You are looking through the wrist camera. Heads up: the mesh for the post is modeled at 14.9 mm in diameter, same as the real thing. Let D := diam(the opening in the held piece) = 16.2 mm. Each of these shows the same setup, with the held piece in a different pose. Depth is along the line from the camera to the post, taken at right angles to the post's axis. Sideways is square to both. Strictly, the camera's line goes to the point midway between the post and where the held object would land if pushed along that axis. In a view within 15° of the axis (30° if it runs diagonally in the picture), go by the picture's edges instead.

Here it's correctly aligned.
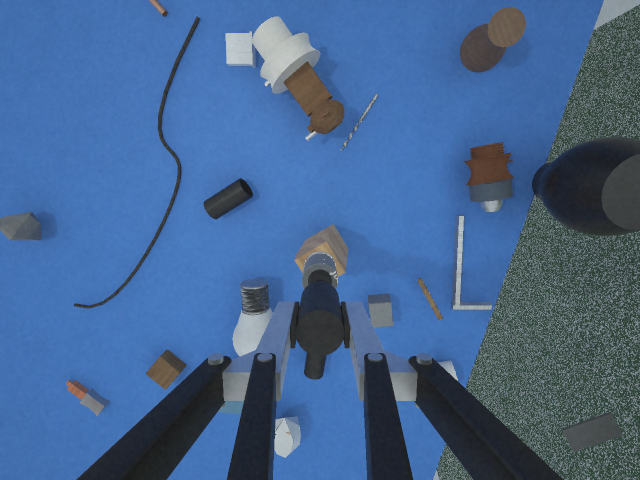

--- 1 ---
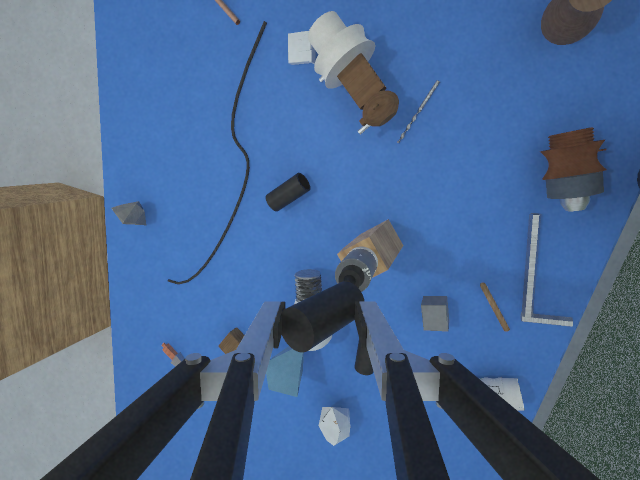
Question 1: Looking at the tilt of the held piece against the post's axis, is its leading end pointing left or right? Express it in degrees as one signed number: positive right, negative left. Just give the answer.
+18

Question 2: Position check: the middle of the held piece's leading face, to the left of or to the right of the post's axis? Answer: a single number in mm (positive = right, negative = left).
+5.0

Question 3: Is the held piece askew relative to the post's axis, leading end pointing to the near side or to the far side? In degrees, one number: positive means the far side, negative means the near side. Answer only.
-12

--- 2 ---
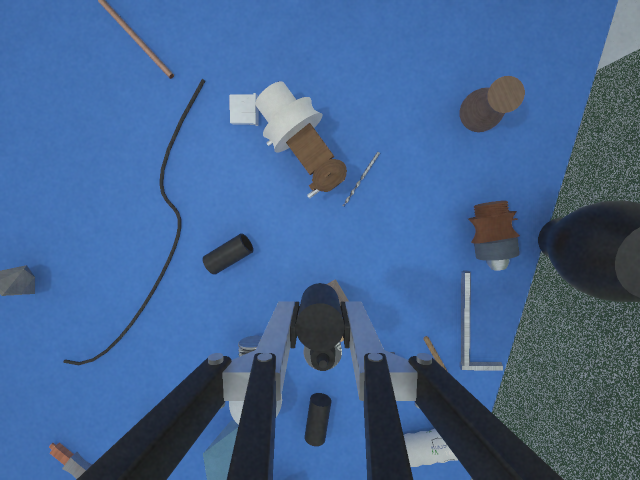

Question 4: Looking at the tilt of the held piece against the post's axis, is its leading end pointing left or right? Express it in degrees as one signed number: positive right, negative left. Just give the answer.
0

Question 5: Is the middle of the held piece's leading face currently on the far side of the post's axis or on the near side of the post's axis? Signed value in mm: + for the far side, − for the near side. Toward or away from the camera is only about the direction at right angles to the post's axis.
-34.9

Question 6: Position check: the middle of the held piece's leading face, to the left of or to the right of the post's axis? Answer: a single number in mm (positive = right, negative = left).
-1.2

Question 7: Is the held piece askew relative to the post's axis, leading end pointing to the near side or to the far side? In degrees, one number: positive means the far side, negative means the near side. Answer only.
0

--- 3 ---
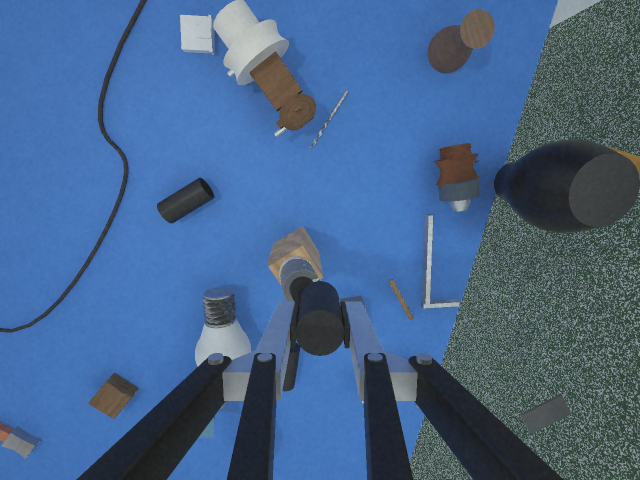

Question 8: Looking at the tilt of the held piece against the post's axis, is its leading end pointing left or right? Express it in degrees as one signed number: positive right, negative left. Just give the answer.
+9

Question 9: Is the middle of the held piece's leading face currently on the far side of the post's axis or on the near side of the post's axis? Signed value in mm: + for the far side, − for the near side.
+2.9

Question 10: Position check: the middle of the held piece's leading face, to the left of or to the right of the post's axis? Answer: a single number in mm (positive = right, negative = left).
+6.7

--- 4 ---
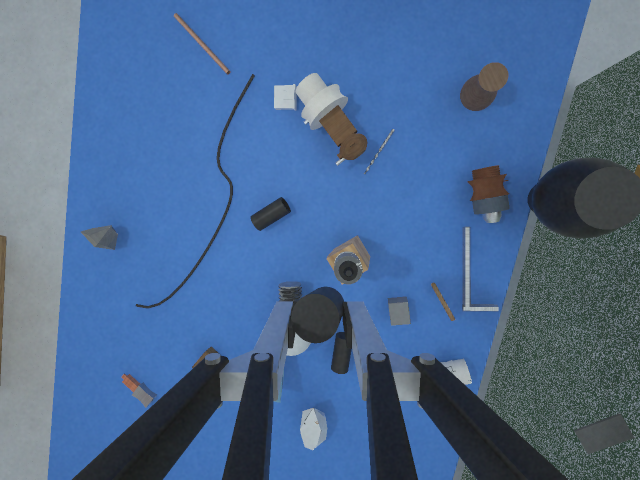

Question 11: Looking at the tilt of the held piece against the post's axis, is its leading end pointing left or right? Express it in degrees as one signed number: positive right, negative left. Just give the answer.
+4

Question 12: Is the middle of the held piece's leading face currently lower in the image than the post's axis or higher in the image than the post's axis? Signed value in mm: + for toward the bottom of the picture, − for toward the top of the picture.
+6.1

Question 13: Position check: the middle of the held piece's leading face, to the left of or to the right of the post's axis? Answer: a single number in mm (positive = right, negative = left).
-13.6

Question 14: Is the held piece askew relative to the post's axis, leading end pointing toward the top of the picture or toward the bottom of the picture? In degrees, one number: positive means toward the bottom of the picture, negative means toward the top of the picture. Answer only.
+7

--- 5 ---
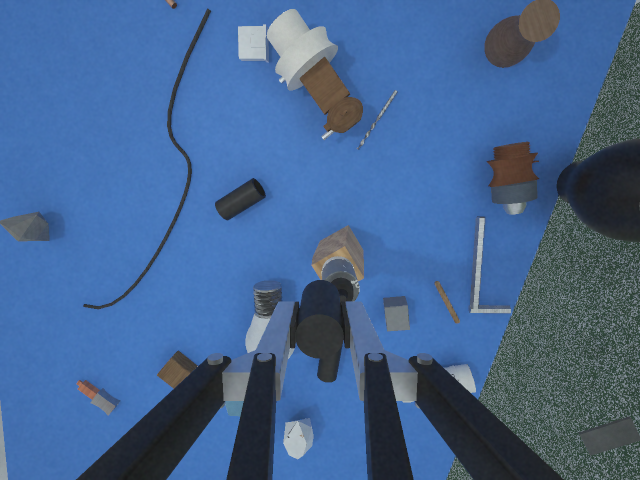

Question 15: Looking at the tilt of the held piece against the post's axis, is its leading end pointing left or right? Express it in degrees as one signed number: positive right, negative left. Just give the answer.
+1

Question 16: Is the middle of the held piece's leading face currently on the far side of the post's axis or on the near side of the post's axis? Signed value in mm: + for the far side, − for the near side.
-5.3

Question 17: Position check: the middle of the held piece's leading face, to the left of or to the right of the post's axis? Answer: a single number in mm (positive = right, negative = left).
-11.5

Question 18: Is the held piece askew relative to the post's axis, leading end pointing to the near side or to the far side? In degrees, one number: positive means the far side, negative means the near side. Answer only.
-2

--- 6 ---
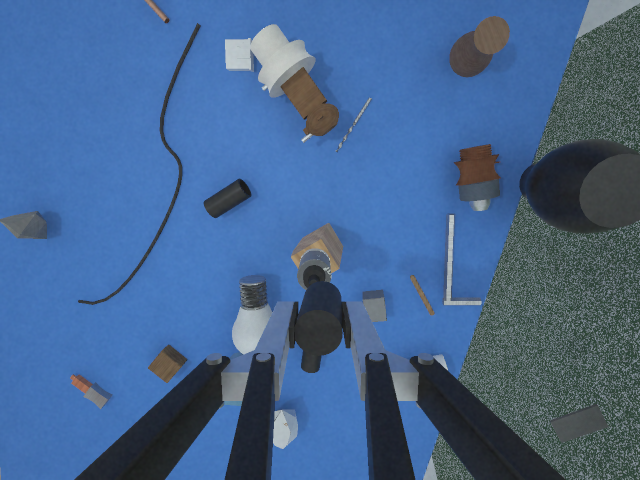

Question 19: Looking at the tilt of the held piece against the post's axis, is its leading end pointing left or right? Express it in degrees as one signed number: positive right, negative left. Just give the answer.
+3

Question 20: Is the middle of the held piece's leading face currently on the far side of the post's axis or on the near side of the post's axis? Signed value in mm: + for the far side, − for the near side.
-0.2

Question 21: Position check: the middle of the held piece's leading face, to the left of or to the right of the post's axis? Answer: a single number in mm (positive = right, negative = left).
+5.2

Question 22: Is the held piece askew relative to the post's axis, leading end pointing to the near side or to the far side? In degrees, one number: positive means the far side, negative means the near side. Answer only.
0
